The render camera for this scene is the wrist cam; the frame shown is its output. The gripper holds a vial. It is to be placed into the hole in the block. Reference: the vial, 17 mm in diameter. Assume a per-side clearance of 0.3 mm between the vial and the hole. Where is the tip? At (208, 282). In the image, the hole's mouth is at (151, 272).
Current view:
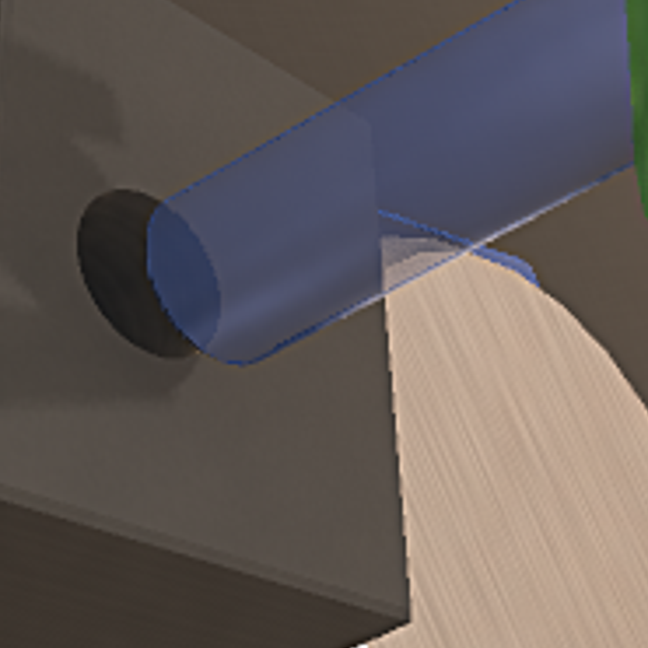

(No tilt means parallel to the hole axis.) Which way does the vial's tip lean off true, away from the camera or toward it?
Toward
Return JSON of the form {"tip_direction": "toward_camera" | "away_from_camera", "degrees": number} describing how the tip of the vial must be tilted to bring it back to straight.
{"tip_direction": "away_from_camera", "degrees": 2}
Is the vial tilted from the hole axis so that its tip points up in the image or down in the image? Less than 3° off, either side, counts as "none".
none
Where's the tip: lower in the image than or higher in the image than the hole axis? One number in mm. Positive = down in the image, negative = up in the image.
3.4
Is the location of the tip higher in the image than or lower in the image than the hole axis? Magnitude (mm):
lower, 3.4 mm
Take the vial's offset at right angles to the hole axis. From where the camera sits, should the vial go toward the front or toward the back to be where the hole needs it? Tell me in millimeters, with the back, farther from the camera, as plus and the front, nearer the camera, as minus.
+4.0 mm
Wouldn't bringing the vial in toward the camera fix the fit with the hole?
No
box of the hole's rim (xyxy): [77, 189, 220, 359]
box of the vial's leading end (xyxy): [145, 206, 266, 361]
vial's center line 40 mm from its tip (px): (569, 85)
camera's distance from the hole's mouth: 17.0 cm
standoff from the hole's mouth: 7.8 mm
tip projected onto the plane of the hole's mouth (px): (145, 318)
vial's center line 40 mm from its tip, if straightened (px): (560, 81)
